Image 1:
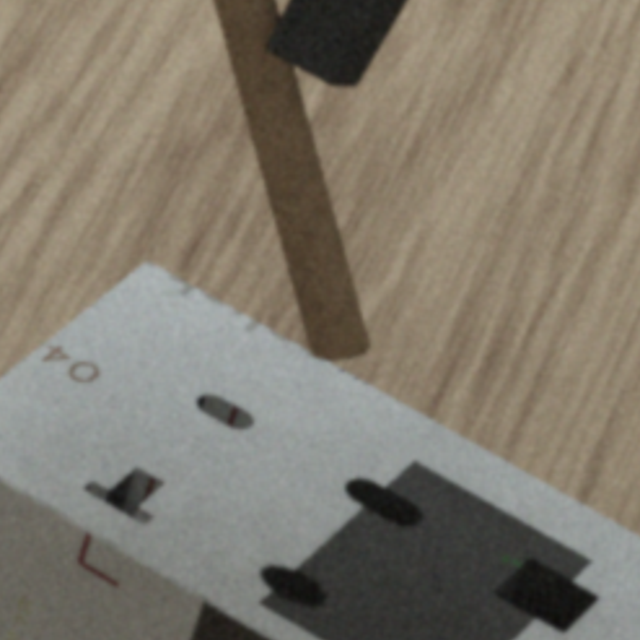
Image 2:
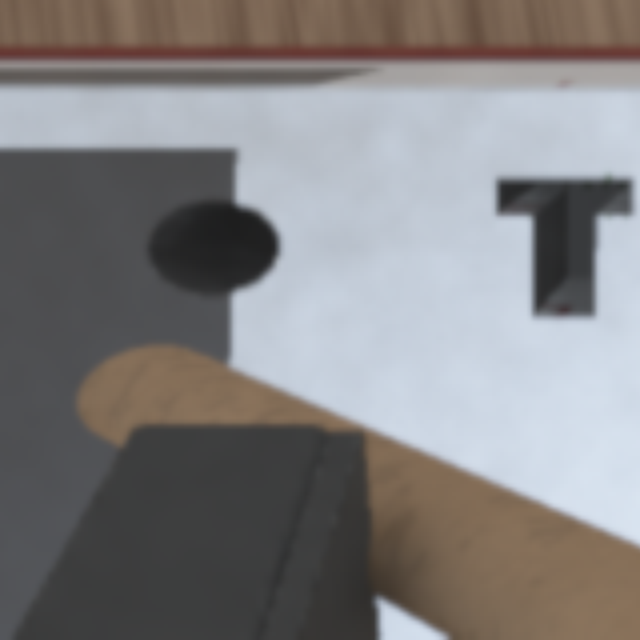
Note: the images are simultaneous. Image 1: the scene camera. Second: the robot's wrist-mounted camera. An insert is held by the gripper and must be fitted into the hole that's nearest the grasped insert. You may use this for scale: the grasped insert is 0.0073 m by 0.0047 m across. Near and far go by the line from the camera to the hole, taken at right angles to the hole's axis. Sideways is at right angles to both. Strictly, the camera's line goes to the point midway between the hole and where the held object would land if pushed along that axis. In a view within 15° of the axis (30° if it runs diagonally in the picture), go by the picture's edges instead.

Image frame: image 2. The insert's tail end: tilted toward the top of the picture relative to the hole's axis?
No

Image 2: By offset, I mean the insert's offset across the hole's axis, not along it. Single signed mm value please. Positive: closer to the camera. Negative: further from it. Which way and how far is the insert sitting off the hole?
3

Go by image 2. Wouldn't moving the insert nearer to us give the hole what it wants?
No

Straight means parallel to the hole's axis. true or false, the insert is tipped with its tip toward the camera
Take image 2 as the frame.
false

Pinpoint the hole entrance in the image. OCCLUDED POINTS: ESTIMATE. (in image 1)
(293, 584)

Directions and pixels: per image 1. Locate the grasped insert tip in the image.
(341, 353)

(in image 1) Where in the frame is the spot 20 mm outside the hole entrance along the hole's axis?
(340, 450)

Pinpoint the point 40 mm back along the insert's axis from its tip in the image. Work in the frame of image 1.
(249, 19)

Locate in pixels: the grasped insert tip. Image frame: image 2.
(148, 392)

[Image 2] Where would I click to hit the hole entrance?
(213, 247)

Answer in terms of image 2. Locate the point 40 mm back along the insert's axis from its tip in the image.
(492, 566)

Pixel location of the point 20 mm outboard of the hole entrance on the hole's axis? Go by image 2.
(113, 293)

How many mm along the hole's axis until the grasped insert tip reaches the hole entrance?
29 mm

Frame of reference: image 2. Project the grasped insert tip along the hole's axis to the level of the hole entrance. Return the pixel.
(287, 306)

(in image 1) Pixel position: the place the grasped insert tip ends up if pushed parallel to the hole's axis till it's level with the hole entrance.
(273, 550)

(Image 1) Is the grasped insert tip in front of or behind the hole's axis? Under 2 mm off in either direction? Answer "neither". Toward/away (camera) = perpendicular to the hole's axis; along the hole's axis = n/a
Behind

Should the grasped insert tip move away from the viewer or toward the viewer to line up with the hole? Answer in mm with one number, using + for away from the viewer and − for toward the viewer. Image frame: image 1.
-5

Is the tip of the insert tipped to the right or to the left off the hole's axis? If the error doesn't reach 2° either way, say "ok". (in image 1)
Right

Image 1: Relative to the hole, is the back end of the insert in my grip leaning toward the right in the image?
No
